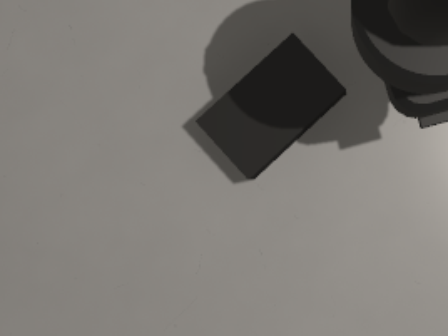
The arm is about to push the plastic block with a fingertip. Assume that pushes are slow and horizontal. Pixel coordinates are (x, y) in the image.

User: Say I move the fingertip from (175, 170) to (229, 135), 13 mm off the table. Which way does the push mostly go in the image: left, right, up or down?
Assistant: right

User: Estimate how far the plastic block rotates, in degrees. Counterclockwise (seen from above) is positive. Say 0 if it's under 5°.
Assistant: 0
